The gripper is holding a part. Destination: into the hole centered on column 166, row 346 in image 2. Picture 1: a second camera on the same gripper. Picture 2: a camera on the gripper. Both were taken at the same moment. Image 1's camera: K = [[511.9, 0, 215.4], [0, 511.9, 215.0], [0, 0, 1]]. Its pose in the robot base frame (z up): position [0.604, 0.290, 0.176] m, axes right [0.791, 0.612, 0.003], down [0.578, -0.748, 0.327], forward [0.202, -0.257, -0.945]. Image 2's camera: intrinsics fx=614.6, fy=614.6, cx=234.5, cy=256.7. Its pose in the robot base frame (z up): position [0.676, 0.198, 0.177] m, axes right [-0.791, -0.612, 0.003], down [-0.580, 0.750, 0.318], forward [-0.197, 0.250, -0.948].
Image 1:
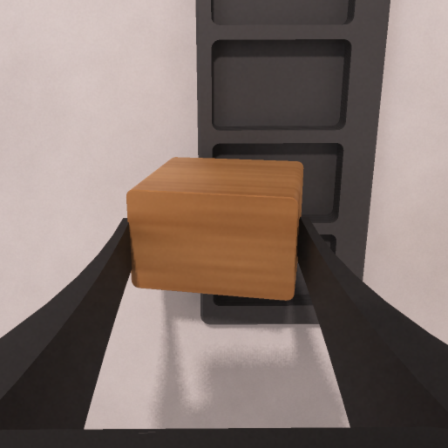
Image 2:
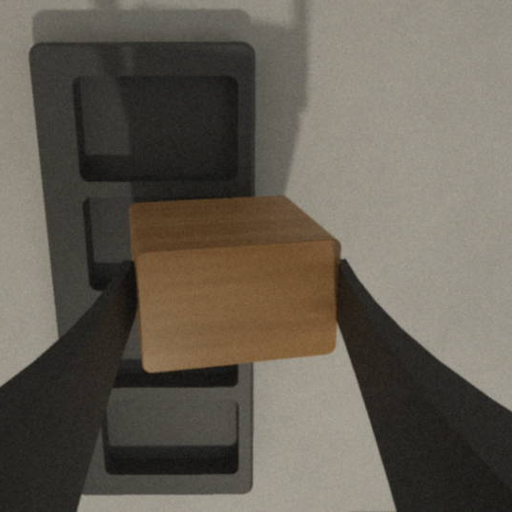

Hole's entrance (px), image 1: (280, 86)
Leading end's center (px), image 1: (234, 200)
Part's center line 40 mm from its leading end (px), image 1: (214, 237)
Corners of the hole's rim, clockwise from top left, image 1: (211, 39), (352, 39), (345, 130), (211, 130)
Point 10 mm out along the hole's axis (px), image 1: (283, 88)
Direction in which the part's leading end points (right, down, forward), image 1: [0.19, -0.31, 0.93]
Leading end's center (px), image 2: (211, 247)
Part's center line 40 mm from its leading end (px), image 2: (236, 295)
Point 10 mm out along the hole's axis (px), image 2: (163, 360)
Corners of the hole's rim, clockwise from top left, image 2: (90, 304), (238, 303), (238, 387), (97, 388)
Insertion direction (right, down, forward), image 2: [0.00, -0.32, 0.95]
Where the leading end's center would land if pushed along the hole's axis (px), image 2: (212, 236)
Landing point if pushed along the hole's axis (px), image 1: (233, 191)
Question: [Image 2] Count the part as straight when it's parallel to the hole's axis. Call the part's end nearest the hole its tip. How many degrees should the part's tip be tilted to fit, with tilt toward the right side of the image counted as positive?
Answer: 11°
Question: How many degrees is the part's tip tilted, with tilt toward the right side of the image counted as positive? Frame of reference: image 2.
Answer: -11°
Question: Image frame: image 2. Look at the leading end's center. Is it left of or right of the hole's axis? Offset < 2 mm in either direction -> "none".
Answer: Right
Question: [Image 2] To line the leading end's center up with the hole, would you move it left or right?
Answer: Left
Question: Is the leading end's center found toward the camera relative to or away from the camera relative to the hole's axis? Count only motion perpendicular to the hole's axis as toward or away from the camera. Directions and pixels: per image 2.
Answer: Toward
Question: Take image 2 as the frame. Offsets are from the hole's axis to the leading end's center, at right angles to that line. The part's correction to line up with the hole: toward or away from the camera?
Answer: Away
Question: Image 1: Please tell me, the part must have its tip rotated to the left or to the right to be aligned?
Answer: To the left.
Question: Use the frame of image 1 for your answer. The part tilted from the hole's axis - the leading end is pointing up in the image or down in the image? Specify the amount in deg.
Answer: Down, 1 deg
